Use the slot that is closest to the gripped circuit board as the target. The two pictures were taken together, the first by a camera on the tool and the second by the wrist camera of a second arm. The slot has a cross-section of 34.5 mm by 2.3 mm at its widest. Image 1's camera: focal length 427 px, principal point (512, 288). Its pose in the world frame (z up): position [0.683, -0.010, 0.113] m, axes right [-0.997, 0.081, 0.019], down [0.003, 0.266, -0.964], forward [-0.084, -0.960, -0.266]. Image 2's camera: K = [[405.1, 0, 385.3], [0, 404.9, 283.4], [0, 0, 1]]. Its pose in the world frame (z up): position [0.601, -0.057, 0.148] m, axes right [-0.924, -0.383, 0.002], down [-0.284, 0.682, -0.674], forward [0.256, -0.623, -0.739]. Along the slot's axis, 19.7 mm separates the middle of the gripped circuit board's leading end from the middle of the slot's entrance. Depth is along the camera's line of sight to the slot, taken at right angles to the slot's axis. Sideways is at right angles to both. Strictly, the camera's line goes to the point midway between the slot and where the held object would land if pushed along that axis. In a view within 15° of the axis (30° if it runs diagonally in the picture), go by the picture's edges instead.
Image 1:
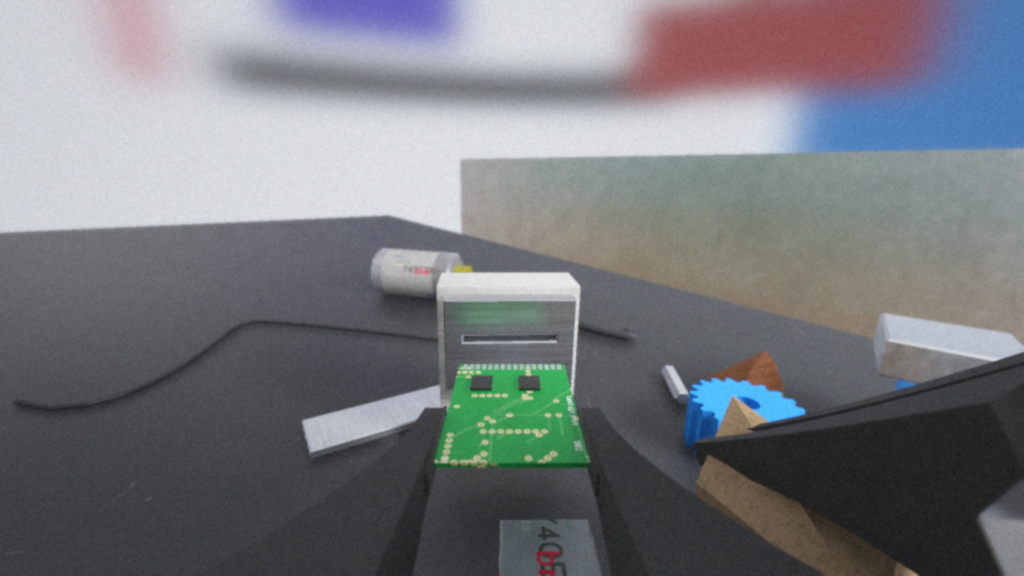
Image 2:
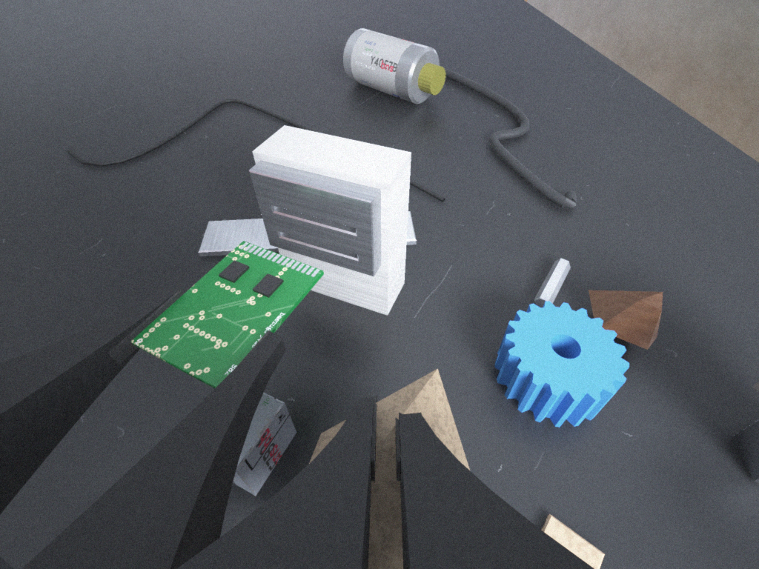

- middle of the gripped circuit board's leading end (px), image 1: (511, 366)
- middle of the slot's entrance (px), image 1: (510, 339)
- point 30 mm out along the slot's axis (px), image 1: (517, 376)
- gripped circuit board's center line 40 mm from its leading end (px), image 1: (511, 442)
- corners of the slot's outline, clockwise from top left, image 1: (463, 336), (556, 335), (556, 341), (463, 342)
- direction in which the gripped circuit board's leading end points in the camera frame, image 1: [0.00, -0.27, 0.96]
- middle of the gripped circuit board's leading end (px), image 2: (282, 256)
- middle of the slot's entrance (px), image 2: (312, 220)
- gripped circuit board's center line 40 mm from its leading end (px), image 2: (197, 343)
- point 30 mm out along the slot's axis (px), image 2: (267, 274)
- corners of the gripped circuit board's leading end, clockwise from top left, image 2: (243, 240), (323, 270), (324, 273), (244, 243)
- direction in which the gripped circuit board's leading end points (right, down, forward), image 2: [0.46, -0.66, 0.60]
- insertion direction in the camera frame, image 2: [0.38, -0.68, 0.62]
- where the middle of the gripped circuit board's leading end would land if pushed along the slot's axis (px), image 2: (311, 222)
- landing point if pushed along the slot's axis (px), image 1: (507, 342)
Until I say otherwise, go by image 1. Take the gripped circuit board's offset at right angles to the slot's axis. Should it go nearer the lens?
Yes
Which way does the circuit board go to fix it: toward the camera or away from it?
Toward the camera, 1.2 mm.
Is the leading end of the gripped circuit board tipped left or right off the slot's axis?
right
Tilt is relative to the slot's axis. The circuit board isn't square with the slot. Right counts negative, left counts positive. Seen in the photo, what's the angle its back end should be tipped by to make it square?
-5°
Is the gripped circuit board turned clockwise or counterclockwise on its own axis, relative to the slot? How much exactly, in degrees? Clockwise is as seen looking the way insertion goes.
counterclockwise, 1 degree
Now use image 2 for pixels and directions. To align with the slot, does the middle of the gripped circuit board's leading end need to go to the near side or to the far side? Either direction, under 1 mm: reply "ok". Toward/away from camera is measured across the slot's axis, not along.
near side
